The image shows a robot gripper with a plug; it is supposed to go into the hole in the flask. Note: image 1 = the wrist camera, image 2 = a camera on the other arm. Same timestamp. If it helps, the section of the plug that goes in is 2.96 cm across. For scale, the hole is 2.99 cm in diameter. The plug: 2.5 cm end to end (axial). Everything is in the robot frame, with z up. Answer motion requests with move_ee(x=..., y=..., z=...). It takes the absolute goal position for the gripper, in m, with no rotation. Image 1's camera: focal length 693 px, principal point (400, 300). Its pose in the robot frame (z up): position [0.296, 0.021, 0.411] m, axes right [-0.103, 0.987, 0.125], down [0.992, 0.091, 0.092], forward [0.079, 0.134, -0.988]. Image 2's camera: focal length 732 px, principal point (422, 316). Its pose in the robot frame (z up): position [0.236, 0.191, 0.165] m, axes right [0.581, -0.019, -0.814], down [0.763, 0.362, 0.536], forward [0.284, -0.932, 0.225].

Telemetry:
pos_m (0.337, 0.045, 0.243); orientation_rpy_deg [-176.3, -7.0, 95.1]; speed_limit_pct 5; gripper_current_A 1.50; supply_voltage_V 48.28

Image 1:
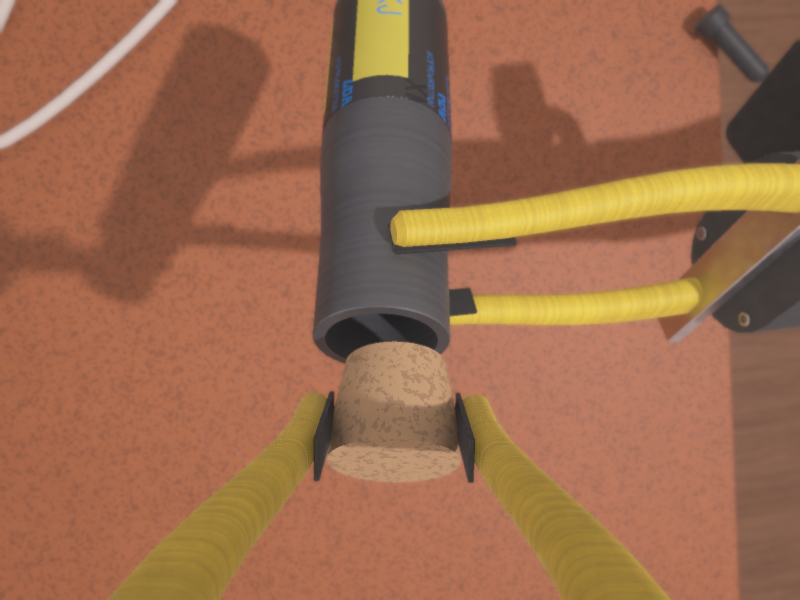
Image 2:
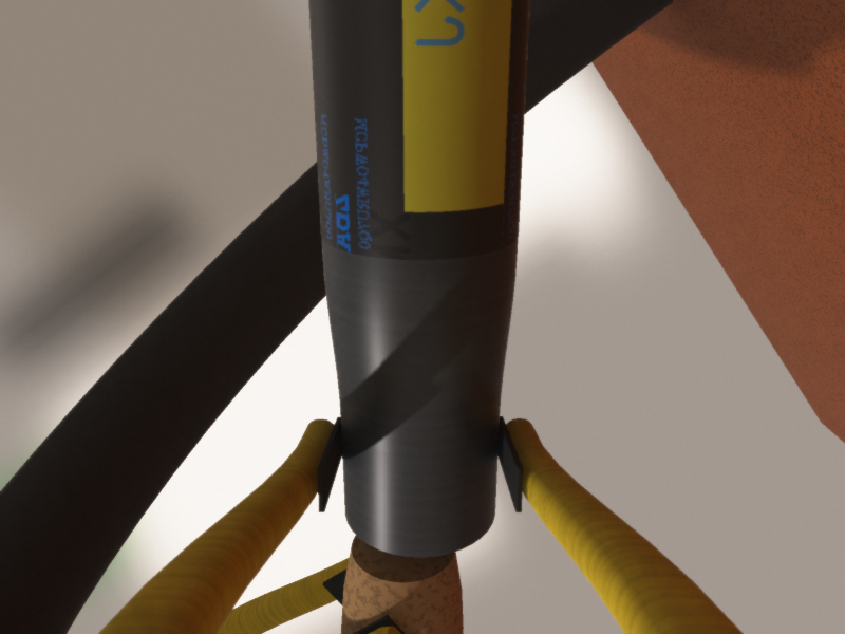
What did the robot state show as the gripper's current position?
(0.337, 0.045, 0.243)

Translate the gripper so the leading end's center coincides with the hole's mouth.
move_ee(x=0.332, y=0.042, z=0.235)
